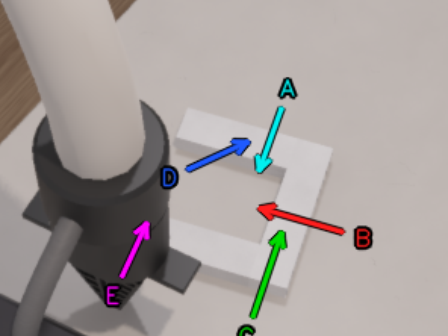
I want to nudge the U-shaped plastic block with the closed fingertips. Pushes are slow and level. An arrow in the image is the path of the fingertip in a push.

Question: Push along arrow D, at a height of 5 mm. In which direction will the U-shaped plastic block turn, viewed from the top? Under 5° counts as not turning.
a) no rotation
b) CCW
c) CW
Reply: c
